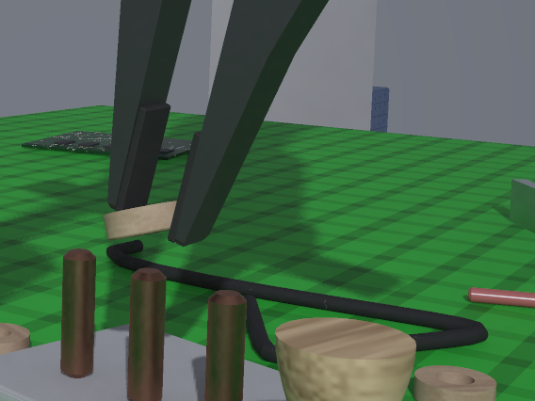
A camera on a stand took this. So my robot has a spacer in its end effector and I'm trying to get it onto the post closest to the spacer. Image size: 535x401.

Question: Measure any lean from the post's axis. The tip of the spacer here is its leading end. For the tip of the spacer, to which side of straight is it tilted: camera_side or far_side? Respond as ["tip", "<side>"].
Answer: ["tip", "camera_side"]
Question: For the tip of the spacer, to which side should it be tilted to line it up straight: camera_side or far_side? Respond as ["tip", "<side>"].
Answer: ["tip", "far_side"]
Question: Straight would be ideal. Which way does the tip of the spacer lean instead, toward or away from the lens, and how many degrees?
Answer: Toward the lens, 13°
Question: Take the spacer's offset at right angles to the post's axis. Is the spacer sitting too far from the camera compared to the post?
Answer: No
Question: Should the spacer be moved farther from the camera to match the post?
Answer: Yes
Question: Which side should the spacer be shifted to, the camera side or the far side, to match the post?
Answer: The far side, 4.4 mm.
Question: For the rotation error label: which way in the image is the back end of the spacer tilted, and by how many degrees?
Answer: Left, 12°
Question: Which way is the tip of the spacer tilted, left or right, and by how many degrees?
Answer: Right, 12 degrees
